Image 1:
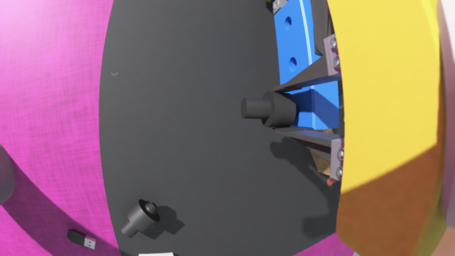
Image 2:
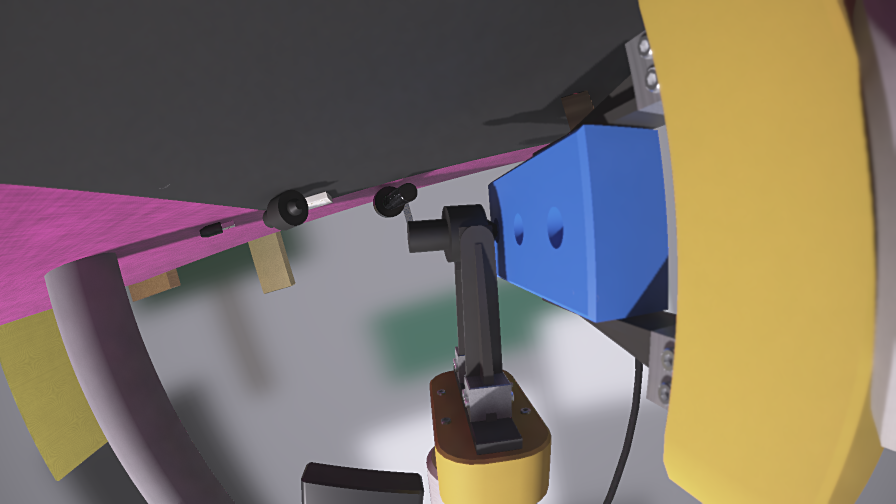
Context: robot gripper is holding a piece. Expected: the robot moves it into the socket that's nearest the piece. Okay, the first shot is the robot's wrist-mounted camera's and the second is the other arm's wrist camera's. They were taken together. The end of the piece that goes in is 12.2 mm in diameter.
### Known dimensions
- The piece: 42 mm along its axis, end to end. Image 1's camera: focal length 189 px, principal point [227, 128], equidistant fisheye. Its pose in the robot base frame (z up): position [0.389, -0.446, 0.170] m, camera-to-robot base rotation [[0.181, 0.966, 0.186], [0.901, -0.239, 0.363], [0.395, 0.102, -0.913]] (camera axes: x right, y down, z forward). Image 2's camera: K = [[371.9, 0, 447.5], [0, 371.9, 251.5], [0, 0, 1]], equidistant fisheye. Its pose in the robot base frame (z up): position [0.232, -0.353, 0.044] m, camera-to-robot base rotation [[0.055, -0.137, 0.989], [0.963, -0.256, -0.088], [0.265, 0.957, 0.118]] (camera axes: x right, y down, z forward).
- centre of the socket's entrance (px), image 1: [295, 110]
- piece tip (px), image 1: [294, 110]
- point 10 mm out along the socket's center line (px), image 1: [284, 111]
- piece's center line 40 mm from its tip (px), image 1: [246, 108]
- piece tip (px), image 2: [495, 230]
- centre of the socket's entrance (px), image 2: [496, 230]
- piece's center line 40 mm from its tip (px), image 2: [413, 236]
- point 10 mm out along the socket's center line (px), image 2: [476, 231]
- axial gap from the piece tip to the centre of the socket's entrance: 0.4 mm
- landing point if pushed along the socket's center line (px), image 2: [496, 230]
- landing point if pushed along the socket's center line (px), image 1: [295, 110]
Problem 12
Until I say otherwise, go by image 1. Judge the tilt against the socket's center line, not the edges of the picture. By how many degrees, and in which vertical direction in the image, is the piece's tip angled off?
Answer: 3.9° down
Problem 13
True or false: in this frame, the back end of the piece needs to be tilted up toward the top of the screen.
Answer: False
